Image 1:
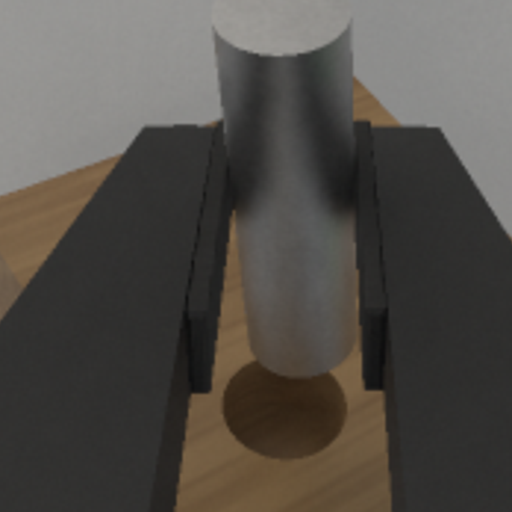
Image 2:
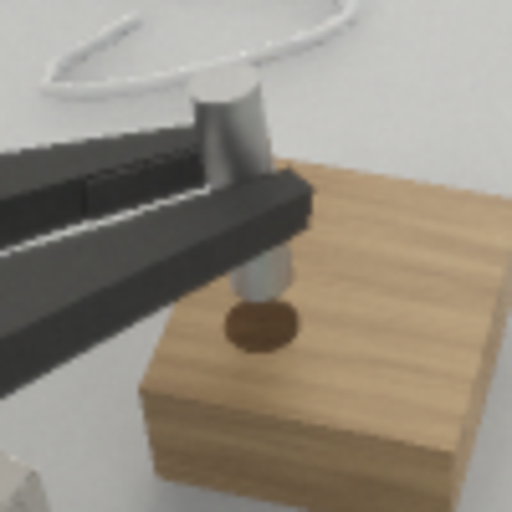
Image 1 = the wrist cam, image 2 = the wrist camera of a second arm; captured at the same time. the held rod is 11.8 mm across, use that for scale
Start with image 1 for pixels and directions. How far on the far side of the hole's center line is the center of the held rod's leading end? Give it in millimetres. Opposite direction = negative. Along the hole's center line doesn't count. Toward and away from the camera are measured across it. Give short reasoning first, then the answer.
Image 1: bottom at (302, 332), hole at (285, 405)
Image 2: bottom at (262, 279), hole at (261, 324)
Let g be the gap along the axis, d the offset away from image 1's camera, and s the offset to the right in image 1
s ≈ 0.5 mm
In image 1 it looks 7.8 mm out along the axis: 0.58 g + 0.82 d = 7.8
In image 2 it looks 0.9 mm across the axis (right is positive): 0.89 d + 0.46 s = 0.9
Solving: g = 12.4 mm, d = 0.8 mm
So: 0.8

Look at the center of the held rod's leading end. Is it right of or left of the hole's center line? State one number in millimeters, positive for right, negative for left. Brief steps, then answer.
Bottom at (302, 332), hole at (285, 405)
Gap along the axis ≈ 12.4 mm
Pushed straight in, it lands at (290, 400)
Its miss has a component of 4.7 px right
Scale that way ≈ 8.78 px/mm
Offset = 4.7 / 8.78 = 0.5 mm
So: 0.5

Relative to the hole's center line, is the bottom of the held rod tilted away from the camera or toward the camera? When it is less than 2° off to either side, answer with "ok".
ok
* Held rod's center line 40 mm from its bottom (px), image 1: (283, 38)
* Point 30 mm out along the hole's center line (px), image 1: (316, 225)
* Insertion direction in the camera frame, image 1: [-0.19, 0.73, 0.66]
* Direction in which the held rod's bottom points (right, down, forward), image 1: [-0.04, 0.73, 0.68]
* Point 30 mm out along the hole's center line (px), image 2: (251, 210)
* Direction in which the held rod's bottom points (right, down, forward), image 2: [0.11, 0.65, 0.75]
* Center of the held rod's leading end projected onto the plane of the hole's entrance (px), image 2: (266, 324)
